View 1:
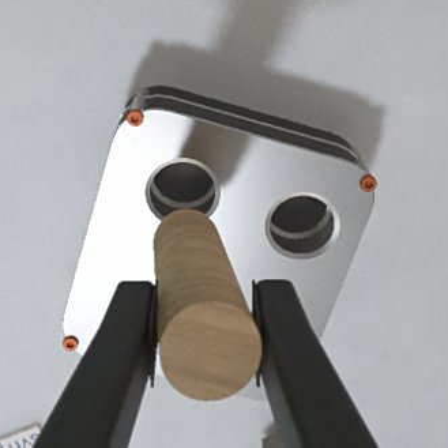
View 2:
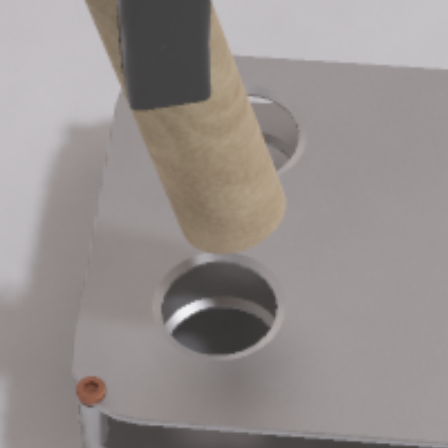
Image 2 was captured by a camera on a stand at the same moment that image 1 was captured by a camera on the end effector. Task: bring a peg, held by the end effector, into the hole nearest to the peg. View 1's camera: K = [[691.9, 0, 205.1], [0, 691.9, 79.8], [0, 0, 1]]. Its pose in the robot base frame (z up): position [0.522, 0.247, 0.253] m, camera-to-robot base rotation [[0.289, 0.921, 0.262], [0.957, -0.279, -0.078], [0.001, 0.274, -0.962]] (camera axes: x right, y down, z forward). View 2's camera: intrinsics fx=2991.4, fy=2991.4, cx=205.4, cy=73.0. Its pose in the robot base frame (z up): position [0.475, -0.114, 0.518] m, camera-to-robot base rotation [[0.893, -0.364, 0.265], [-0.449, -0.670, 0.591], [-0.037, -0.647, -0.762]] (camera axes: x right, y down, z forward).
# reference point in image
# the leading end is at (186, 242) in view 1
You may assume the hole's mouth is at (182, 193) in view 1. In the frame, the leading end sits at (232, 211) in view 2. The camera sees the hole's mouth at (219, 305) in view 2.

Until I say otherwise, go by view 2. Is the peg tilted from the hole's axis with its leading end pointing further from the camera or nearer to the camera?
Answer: Nearer

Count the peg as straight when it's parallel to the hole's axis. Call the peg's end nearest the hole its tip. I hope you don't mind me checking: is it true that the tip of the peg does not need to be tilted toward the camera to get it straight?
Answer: Yes

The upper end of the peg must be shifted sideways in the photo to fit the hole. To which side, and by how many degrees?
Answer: Right, 12.7°

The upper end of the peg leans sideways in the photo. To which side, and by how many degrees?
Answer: Left, 12.7°

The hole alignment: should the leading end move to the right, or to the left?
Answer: Left

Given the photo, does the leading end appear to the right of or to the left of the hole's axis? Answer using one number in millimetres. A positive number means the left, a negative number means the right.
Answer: -4

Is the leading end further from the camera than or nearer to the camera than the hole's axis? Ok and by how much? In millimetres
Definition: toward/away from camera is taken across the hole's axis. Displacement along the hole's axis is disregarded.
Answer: 2 mm further

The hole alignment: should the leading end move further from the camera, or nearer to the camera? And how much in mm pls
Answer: 2 mm nearer
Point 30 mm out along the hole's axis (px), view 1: (179, 235)
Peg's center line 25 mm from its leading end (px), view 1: (192, 268)
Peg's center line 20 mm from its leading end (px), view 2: (206, 144)
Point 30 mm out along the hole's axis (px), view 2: (213, 214)
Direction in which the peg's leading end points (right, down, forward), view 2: [0.26, 0.67, 0.70]
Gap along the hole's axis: 27 mm
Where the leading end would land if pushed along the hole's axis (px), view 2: (236, 294)
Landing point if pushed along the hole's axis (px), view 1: (188, 203)
